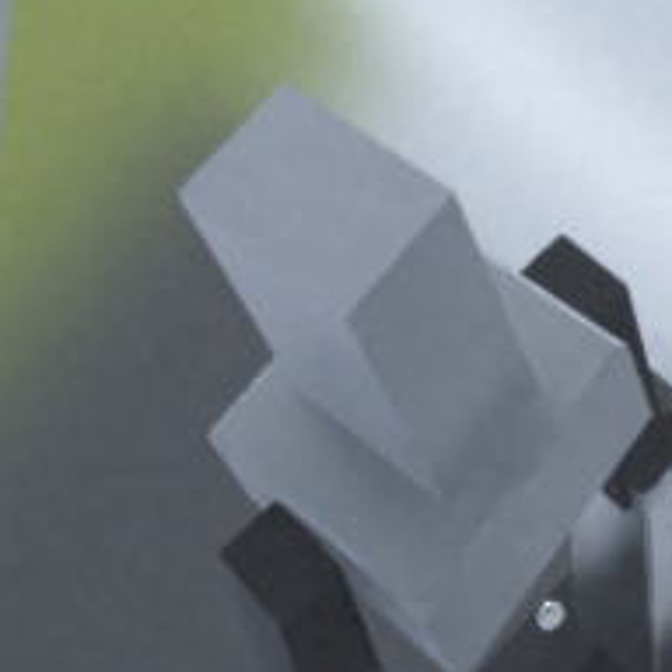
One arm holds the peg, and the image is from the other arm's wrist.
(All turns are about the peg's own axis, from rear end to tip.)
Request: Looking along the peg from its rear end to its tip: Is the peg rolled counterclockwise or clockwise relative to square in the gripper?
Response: Clockwise
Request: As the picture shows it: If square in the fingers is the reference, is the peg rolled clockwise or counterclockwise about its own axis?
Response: Counterclockwise
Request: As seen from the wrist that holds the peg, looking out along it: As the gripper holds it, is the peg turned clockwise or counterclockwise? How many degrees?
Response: Clockwise, 6°
